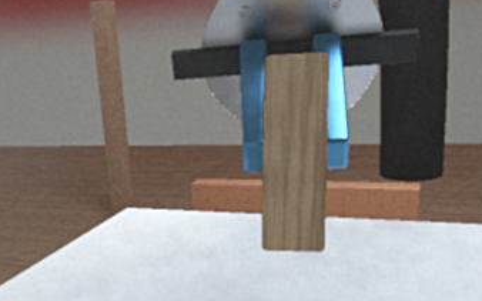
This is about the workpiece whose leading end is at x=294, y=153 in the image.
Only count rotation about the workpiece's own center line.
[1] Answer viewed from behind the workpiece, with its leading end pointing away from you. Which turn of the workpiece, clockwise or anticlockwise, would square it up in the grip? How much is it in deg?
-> Clockwise, 2°
